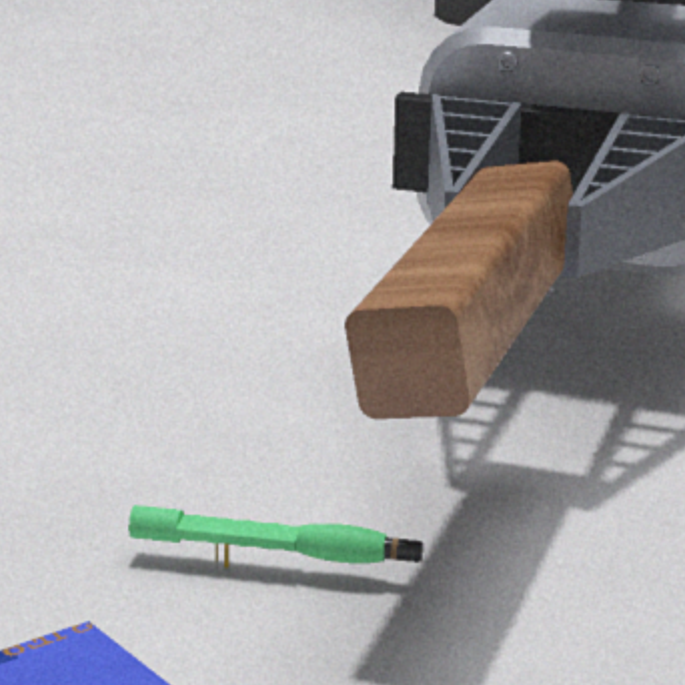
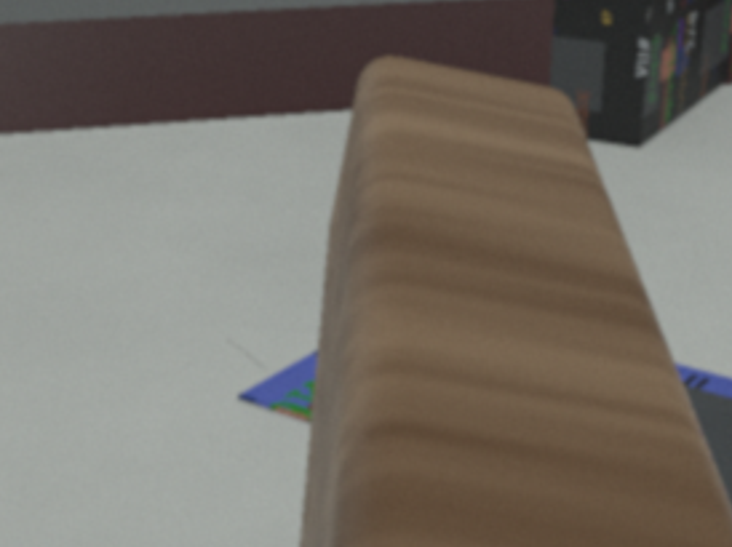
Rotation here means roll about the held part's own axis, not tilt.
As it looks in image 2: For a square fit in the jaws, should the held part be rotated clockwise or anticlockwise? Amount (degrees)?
Anticlockwise, 11 degrees

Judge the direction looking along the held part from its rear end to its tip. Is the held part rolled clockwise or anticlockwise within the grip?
Clockwise

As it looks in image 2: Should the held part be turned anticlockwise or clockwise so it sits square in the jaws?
Anticlockwise
